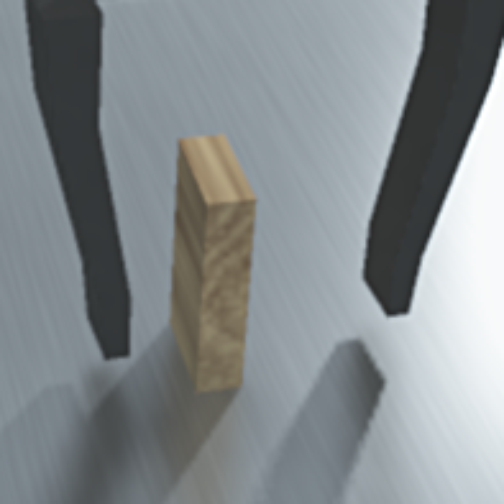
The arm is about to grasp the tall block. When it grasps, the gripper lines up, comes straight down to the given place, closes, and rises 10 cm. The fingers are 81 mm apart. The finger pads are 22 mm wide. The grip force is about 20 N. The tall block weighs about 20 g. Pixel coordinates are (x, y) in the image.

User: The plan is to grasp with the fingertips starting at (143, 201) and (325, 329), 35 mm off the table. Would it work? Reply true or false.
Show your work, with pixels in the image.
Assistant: Way in: clear.
The fingers overlap it by 32 mm from their tips.
Width at the pads: 37 mm
Once gripped, the pads press on it head-on.
Weight: about 20 g
Center of mass: (210, 264), 4 mm horizontally from the middle of where it's gripped
The pads can hold that.
Answer: true
